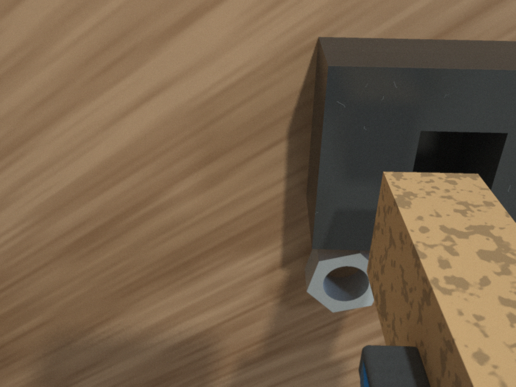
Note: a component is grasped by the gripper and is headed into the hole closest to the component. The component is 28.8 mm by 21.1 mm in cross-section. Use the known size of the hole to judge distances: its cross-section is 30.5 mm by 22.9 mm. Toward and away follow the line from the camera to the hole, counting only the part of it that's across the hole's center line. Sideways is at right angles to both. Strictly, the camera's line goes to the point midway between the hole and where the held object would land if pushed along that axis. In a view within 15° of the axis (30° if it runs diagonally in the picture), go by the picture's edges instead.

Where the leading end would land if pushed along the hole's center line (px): (397, 178)
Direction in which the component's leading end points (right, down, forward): [0.02, -0.51, 0.86]
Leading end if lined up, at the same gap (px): (481, 229)
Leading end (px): (418, 225)
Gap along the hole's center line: 23 mm
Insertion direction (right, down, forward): [0.03, -0.51, 0.86]

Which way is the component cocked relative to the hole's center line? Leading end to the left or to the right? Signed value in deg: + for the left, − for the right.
0

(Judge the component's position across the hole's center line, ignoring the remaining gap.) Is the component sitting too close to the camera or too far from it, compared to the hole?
Too close

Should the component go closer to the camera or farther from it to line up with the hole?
Farther
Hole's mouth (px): (451, 182)

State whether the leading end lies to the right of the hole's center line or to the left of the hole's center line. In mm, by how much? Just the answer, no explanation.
Left, 12 mm
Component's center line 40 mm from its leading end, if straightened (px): (478, 358)
